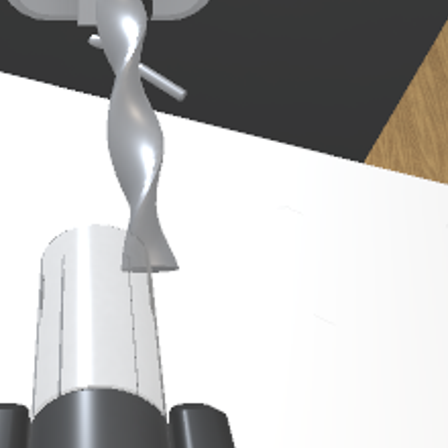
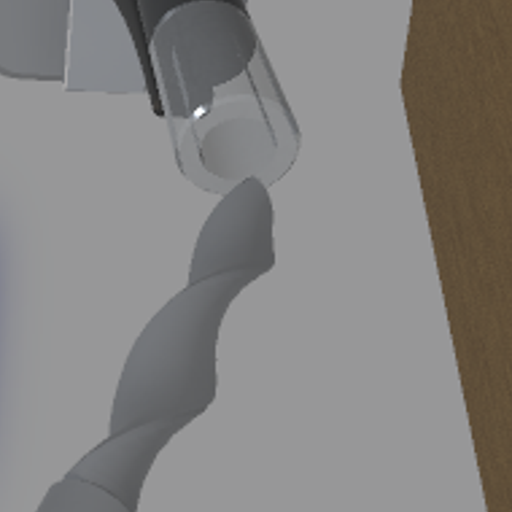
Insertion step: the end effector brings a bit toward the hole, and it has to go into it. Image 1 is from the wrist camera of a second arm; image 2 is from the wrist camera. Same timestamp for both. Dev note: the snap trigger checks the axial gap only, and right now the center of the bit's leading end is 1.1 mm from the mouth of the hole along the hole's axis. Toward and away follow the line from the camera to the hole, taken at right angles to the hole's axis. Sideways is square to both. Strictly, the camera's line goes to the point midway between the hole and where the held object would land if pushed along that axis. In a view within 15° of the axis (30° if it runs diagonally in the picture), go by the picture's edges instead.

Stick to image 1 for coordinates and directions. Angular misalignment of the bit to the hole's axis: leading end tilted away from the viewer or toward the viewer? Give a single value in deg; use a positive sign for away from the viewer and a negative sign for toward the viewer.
+29

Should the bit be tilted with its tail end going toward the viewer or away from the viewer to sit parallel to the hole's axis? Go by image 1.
away
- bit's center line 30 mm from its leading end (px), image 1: (122, 30)
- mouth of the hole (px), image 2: (238, 149)
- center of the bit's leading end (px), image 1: (150, 269)
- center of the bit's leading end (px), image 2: (256, 208)

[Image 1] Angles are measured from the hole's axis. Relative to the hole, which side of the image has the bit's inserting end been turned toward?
Right

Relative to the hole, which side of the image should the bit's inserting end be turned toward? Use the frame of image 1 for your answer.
Left
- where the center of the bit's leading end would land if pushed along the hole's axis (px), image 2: (254, 200)
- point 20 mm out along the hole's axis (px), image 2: (296, 320)

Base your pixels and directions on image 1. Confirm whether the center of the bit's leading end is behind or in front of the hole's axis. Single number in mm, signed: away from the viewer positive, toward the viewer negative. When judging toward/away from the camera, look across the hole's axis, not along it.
+3

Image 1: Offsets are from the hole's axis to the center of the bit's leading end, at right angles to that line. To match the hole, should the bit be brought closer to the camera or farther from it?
Closer
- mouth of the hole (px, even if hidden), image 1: (95, 261)
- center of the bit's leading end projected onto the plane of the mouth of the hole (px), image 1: (151, 277)
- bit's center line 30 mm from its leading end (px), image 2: (137, 441)
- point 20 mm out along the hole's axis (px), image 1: (92, 139)
